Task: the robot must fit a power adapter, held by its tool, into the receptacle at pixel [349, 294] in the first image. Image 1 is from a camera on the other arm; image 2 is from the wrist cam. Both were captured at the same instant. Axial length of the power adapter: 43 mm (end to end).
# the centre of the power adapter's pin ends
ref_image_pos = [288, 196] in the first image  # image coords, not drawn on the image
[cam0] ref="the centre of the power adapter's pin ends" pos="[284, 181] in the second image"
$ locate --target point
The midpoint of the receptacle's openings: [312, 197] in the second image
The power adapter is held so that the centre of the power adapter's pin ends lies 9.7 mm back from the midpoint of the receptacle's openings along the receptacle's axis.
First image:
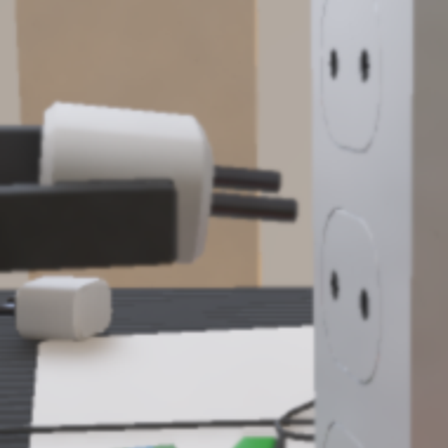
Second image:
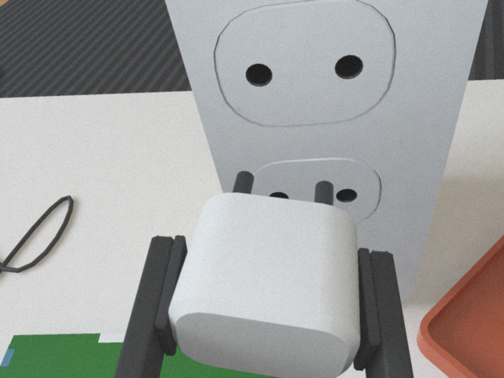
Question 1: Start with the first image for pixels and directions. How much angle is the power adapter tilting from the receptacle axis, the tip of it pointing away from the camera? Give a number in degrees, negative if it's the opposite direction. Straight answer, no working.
-3

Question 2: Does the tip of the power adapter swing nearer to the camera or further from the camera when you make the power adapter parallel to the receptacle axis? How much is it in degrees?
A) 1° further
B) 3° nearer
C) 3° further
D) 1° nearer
C

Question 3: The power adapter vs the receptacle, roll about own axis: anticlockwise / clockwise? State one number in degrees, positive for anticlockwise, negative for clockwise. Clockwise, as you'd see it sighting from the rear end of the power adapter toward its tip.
-10

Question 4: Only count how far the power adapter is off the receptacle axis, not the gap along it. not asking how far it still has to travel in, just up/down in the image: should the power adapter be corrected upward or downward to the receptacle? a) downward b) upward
a

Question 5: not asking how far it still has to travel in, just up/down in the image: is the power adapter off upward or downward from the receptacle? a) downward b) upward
b

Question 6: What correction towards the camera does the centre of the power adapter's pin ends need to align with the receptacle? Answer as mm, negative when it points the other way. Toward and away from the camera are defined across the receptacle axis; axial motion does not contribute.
+3.1

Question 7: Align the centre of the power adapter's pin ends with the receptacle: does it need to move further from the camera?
No

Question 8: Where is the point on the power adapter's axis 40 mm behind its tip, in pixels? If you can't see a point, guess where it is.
[58, 177]

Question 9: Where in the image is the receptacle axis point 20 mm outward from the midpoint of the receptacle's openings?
[239, 301]

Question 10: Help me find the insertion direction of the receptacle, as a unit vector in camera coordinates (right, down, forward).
[0.94, -0.05, 0.33]

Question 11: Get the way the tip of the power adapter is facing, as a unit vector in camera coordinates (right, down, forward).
[0.96, 0.06, 0.29]

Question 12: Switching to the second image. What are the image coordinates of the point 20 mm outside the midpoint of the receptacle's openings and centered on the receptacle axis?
[313, 257]

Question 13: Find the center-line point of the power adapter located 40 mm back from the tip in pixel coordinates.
[261, 334]

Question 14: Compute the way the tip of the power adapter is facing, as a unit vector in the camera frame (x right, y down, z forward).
[0.15, -0.67, 0.72]

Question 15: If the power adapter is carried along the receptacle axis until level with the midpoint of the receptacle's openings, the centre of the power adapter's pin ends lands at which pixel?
[285, 153]

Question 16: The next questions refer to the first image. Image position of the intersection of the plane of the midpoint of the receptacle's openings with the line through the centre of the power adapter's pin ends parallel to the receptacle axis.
[339, 194]
